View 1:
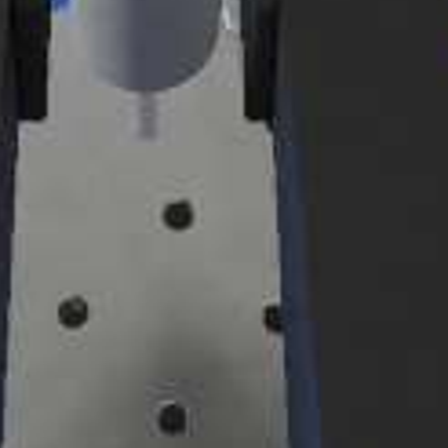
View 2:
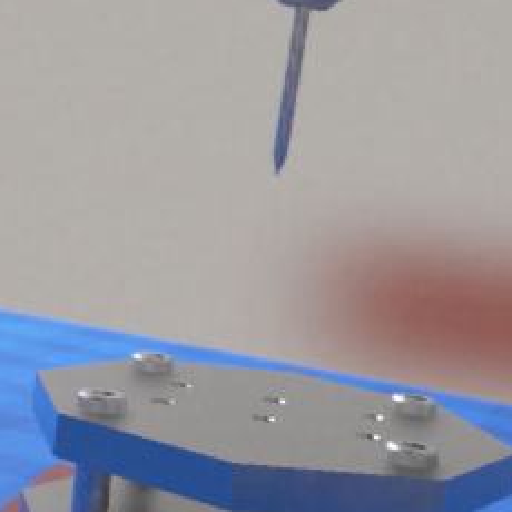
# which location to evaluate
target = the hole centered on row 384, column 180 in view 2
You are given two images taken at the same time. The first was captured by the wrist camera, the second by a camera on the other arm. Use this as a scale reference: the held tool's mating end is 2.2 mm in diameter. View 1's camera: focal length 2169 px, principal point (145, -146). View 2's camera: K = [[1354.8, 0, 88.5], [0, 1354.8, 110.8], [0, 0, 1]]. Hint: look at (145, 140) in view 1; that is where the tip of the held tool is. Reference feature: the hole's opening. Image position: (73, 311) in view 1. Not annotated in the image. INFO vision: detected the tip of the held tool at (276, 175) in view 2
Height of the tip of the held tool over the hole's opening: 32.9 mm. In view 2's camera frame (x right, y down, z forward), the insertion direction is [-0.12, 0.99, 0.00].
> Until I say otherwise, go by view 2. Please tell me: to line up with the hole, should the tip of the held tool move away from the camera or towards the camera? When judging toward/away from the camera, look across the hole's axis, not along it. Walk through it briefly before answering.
View 2: lower end at (276, 175), hole at (180, 384)
View 1: lower end at (145, 140), hole at (73, 311)
Let g be the gap along the axis, d the offset away from view 2's camera, and s the offset to the right in view 2
s ≈ 10.5 mm
In view 2 it looks 31.9 mm out along the axis: 0.98 g + 0.19 d = 31.9
In view 1 it looks 11.8 mm out along the axis: 0.24 g + 0.81 d + 0.53 s = 11.8
Solving: g = 33.0 mm, d = -2.1 mm
=> Away
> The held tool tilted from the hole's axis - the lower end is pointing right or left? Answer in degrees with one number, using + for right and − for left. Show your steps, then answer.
Lower end at (276, 175)
20 mm back along its center line: (298, 41)
If it were straight, that would be at (292, 40)
The difference has a component of 5.3 px right
At about 6.86 px/mm, that's 5.3 / 6.86 = 0.8 mm
Its back end leans asin(0.8 / 20) = 2° that way, so its lower end points left
=> -2
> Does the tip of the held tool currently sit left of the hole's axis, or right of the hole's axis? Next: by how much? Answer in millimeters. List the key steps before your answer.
Lower end at (276, 175), hole at (180, 384)
Gap along the axis ≈ 32.9 mm
Pushed straight in, it lands at (250, 397)
Its miss has a component of 71.5 px right
Scale that way ≈ 6.78 px/mm
Offset = 71.5 / 6.78 = 10.5 mm
=> 10.5 mm right
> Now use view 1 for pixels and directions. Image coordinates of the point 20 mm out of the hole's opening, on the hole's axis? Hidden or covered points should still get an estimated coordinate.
(57, 259)
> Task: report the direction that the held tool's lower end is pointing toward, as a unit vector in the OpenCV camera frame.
[0.00, 0.44, 0.90]
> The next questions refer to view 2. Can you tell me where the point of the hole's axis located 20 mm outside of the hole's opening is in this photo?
(195, 252)
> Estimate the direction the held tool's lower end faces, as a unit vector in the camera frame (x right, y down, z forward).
[-0.15, 0.99, 0.02]
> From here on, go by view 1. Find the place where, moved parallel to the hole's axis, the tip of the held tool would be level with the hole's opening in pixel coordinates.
(158, 242)
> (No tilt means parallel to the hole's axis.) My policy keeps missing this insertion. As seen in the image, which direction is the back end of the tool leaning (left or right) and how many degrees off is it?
Right, 2 degrees
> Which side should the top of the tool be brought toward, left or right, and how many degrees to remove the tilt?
Left, 2°
